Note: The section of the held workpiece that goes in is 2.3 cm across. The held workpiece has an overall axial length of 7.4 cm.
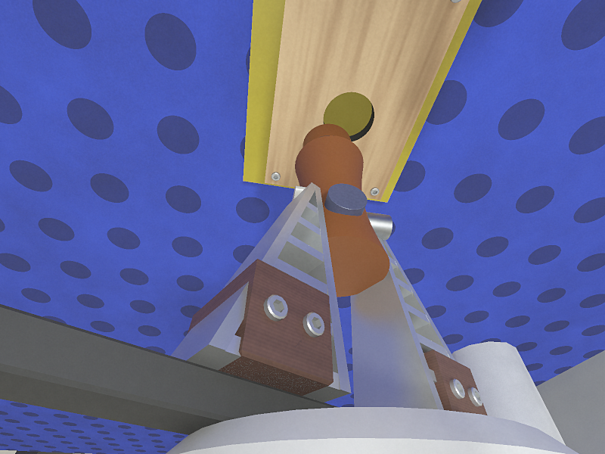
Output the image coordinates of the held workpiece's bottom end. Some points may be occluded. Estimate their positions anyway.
[326, 145]

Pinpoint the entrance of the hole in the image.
[348, 118]

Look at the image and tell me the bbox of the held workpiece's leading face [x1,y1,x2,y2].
[304, 123, 349, 165]

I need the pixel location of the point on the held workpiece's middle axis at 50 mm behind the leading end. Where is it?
[334, 216]

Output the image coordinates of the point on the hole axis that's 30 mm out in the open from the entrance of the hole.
[357, 149]

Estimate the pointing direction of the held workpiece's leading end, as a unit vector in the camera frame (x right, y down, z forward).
[0.01, -0.70, 0.71]

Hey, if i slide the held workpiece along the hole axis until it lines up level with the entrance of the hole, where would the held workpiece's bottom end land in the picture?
[326, 143]

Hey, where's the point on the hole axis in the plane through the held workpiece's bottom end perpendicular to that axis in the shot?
[349, 121]

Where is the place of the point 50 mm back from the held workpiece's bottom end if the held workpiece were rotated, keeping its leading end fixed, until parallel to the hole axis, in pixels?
[335, 211]

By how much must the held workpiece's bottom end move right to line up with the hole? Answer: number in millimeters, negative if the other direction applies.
12.4

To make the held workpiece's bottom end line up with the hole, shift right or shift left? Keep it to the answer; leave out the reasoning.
Right

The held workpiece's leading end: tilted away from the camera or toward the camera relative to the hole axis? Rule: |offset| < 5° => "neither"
neither

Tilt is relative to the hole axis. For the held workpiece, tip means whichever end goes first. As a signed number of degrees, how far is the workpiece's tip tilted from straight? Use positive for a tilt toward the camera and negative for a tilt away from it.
+2°

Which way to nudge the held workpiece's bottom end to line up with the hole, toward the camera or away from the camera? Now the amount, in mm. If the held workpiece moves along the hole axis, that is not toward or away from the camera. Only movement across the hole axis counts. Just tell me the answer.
Toward, 9.0 mm

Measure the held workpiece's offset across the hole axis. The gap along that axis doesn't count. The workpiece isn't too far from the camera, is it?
Yes, it is.

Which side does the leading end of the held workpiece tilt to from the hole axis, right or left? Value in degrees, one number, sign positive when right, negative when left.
1
